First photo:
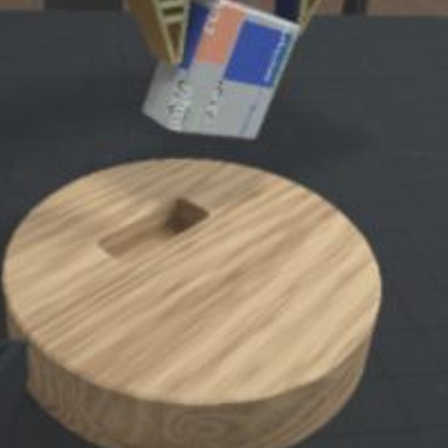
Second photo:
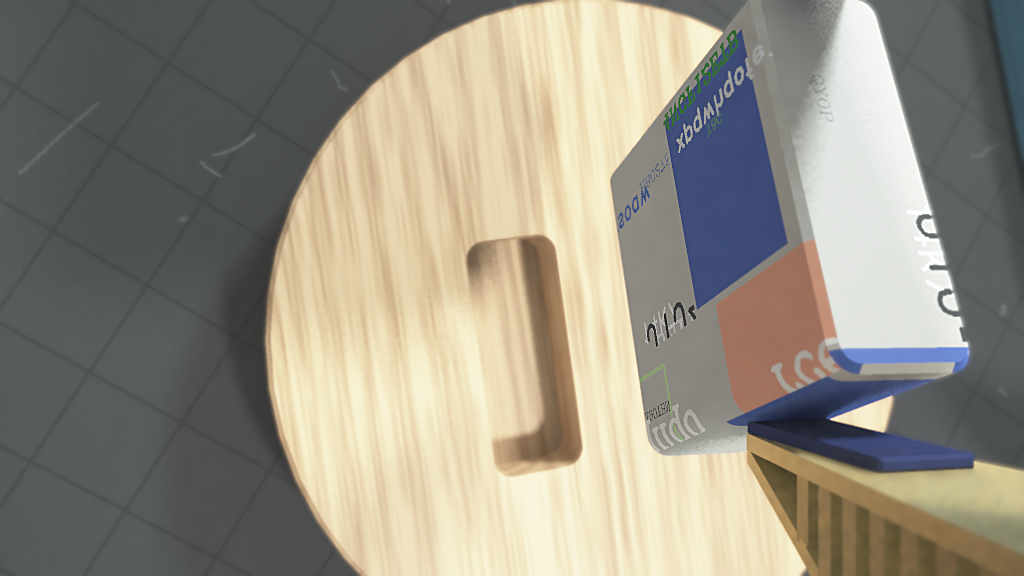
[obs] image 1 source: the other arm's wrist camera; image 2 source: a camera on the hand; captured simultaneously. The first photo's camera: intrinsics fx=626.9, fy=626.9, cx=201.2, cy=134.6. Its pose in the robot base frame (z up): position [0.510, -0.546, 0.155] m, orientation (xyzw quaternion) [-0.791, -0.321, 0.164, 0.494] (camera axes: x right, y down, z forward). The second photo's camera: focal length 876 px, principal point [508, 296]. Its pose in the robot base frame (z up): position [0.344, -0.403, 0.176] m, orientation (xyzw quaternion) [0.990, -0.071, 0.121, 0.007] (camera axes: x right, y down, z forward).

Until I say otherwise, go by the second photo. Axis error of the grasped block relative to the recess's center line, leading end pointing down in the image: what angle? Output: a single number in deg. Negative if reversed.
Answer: 20
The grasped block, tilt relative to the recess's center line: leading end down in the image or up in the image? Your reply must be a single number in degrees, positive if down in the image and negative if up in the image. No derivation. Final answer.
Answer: 20
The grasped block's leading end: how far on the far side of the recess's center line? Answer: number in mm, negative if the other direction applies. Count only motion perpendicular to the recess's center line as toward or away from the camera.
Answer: 9
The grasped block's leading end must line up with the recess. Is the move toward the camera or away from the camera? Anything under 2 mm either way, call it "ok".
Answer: Toward
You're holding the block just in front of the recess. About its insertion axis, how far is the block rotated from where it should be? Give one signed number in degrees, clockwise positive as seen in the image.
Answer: +8°
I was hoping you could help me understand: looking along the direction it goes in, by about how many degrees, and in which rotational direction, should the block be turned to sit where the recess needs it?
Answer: 8° counterclockwise
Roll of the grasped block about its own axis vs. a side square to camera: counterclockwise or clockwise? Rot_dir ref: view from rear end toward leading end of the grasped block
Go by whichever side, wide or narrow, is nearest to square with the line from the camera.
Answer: Clockwise
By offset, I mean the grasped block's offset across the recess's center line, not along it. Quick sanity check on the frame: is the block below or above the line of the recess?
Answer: Above
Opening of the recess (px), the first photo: [155, 228]
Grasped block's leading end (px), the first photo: [200, 126]
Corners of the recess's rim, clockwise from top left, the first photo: [92, 243], [180, 196], [213, 214], [126, 266]
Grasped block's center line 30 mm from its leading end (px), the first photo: [234, 37]
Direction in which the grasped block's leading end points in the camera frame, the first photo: [-0.35, 0.90, 0.25]
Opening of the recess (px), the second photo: [525, 355]
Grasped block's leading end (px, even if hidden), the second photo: [676, 305]
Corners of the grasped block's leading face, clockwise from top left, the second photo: [611, 174], [697, 178], [747, 447], [652, 452]
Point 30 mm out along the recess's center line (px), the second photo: [579, 368]
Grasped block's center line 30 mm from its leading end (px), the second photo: [801, 208]
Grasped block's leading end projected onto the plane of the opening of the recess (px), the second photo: [578, 303]
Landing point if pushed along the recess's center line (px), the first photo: [194, 233]
